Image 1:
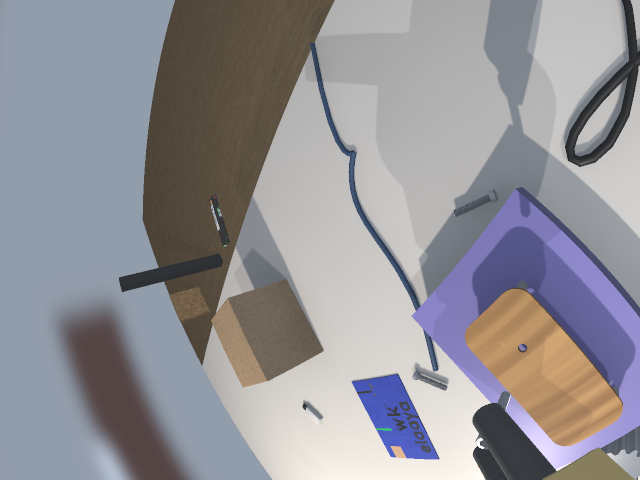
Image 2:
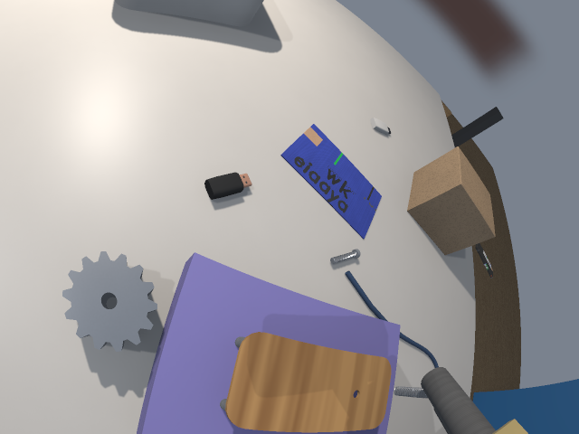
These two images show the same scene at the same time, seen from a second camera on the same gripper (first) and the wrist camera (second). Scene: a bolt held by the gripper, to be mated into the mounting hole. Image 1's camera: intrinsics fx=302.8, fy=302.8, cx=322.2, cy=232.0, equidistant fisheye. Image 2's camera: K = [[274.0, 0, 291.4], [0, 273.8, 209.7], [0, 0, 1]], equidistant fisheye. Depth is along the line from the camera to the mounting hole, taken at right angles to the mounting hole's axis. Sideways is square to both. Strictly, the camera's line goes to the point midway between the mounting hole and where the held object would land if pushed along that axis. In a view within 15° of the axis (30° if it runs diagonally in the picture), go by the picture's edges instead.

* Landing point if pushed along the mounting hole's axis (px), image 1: (521, 359)
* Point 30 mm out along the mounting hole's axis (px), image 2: (410, 400)
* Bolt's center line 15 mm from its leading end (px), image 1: (494, 422)
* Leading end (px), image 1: (505, 395)

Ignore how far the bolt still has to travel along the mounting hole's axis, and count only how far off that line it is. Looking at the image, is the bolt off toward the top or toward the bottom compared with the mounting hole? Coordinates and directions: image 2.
It's off toward the top of the image.
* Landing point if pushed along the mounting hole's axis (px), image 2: (352, 386)
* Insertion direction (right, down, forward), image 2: [-0.53, 0.37, 0.76]
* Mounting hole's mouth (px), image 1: (522, 348)
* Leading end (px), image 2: (396, 390)

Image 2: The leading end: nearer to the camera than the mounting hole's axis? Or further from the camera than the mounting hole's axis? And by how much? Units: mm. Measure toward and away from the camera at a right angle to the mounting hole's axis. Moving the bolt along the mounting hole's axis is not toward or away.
4.2 mm nearer
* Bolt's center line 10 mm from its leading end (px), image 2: (417, 392)
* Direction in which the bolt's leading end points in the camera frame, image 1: [0.68, -0.20, 0.70]
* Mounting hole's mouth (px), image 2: (356, 394)
